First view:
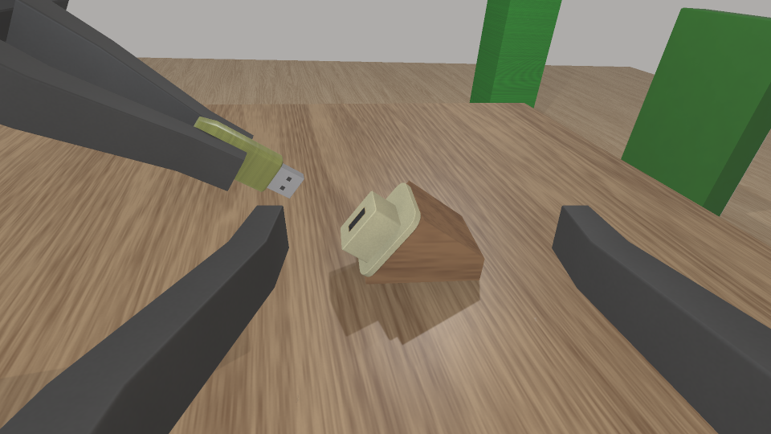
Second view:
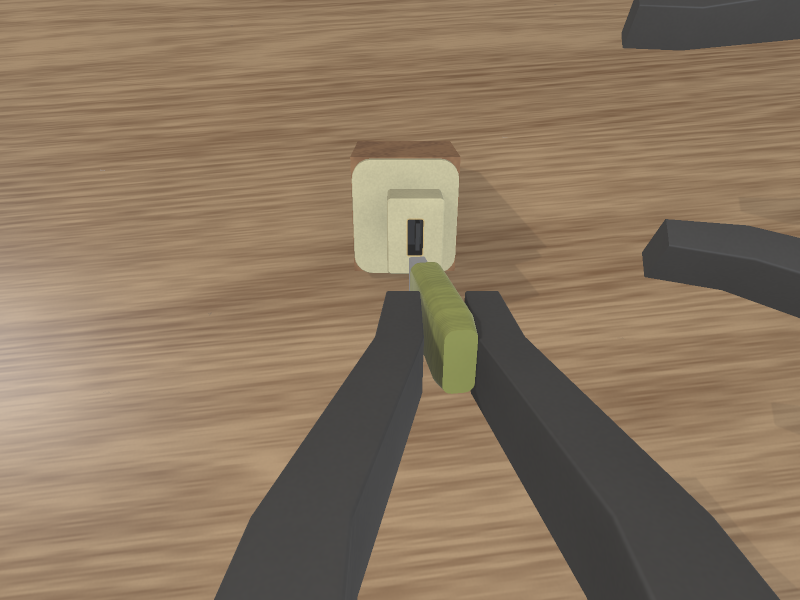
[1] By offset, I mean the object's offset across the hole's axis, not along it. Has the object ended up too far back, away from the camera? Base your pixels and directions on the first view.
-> Yes

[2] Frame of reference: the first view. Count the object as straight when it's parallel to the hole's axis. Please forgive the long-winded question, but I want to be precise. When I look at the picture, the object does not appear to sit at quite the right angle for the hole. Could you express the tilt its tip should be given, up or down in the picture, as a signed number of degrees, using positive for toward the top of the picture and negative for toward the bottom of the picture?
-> -3.5°

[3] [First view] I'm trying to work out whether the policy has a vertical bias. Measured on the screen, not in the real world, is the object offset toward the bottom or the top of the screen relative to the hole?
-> Bottom

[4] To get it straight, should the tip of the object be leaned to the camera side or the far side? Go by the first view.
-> Lean it 8.0° to the camera side.

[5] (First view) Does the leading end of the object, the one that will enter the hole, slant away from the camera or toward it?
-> away
